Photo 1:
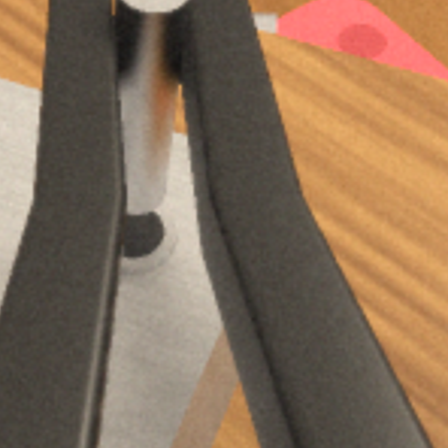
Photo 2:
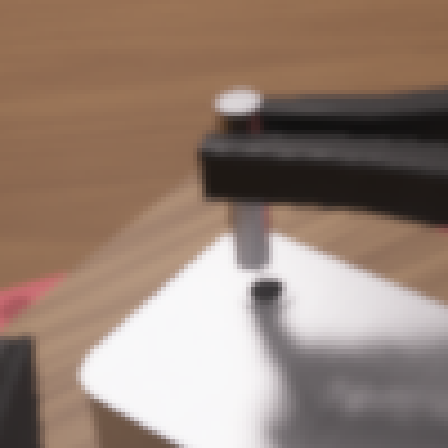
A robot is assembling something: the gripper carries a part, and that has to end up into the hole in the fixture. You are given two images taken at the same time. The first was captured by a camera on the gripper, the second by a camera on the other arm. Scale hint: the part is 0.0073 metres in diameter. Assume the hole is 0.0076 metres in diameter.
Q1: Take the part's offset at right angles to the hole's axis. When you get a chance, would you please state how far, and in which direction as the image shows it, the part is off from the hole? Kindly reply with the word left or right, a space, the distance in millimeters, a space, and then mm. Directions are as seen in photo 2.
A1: left 1.7 mm
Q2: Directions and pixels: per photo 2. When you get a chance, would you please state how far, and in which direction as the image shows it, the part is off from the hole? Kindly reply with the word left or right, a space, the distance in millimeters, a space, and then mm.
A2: left 1.7 mm
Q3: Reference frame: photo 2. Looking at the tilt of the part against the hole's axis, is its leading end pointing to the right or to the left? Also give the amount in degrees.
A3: left, 1°
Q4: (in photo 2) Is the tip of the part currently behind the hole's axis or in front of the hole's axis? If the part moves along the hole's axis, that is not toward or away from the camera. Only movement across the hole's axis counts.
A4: behind
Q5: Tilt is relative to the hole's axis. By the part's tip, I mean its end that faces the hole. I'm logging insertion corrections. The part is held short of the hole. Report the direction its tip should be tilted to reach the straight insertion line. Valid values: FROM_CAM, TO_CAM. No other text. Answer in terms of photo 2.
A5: FROM_CAM
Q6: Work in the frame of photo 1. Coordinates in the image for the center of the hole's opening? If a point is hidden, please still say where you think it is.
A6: (132, 231)
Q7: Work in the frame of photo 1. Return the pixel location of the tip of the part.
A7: (134, 188)
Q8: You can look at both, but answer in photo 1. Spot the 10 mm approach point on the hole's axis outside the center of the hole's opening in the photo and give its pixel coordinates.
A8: (128, 179)
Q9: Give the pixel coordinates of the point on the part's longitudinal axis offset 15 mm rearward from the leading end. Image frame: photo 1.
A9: (142, 103)
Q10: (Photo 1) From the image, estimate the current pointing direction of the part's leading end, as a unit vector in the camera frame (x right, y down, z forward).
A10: [0.00, 0.71, 0.70]
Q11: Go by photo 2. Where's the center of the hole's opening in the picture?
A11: (266, 289)
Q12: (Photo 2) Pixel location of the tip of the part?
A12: (253, 262)
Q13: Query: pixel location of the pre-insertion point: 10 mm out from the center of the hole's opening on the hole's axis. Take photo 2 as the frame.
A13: (261, 245)
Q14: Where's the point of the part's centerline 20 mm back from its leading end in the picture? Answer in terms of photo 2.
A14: (244, 165)
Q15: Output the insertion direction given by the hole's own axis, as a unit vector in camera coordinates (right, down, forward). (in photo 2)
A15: [0.09, 0.88, 0.46]
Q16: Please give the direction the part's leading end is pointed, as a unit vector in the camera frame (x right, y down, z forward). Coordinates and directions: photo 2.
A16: [0.07, 0.92, 0.38]
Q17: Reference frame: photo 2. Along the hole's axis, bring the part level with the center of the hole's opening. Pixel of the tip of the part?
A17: (256, 286)
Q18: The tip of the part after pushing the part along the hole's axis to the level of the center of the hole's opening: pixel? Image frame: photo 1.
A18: (136, 217)
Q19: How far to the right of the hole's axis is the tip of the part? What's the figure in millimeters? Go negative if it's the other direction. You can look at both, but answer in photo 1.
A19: 0.6
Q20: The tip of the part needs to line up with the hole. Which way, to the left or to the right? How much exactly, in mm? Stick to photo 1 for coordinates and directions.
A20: left, 0.6 mm
